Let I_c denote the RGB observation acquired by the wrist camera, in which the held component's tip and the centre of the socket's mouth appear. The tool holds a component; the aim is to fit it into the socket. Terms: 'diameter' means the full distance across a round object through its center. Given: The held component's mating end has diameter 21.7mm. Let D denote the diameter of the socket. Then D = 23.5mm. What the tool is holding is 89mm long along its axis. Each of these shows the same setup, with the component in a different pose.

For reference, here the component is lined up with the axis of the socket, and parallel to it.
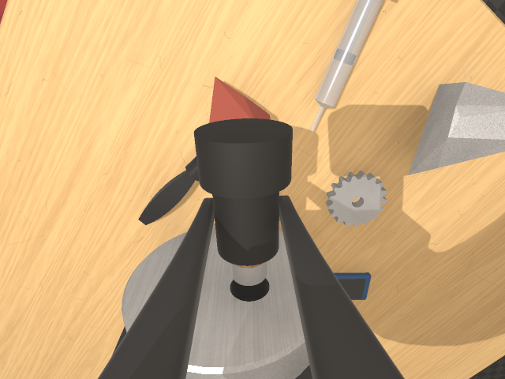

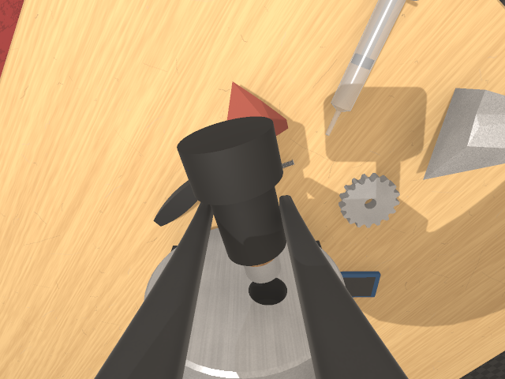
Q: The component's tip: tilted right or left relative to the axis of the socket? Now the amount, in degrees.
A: right, 12°
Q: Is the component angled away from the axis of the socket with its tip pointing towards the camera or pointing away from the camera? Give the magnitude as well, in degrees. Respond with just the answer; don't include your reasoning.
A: away, 1°
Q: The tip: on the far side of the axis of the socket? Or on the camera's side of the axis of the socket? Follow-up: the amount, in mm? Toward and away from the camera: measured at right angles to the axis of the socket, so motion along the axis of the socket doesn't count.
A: camera's side, 0.1 mm
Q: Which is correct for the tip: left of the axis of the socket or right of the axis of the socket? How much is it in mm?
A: left, 2.4 mm
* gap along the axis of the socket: 16.2 mm

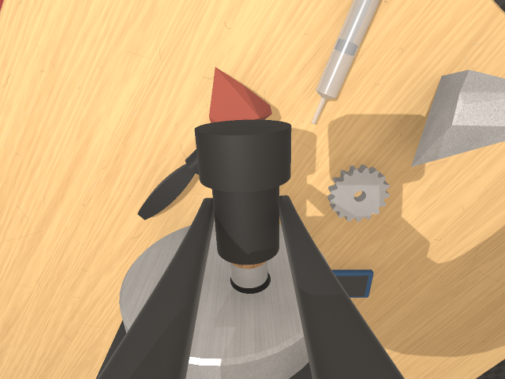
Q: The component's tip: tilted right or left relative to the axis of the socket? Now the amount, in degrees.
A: 0°
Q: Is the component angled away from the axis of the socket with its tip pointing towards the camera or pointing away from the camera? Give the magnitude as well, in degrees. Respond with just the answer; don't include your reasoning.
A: towards, 4°
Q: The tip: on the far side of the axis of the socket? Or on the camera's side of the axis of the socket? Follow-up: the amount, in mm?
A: camera's side, 2.4 mm
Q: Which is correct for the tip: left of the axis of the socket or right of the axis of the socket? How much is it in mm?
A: left, 0.5 mm
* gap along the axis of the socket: 3.8 mm

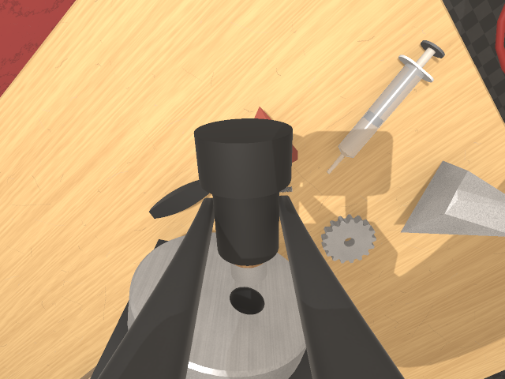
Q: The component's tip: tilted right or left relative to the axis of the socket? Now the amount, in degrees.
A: right, 14°
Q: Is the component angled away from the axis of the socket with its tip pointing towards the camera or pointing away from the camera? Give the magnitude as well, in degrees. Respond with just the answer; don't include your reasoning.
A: away, 3°
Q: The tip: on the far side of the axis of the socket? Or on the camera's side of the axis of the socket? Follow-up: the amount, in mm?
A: camera's side, 12.1 mm
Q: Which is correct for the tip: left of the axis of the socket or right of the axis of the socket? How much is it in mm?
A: left, 3.5 mm
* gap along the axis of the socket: 32.3 mm
